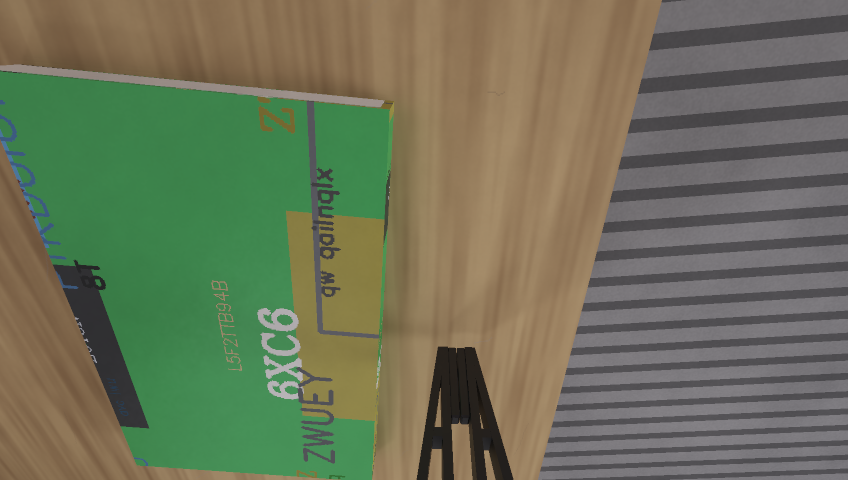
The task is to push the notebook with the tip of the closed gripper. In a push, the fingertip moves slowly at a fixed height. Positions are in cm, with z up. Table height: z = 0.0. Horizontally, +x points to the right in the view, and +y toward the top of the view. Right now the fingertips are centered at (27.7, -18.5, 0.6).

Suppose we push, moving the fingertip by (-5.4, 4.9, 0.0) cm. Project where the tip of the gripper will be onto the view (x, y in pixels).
(253, 204)

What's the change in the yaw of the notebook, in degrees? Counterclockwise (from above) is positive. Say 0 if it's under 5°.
27

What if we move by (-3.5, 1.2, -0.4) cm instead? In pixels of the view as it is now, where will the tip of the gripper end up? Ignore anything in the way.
(341, 312)

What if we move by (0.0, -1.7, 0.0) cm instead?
(453, 389)
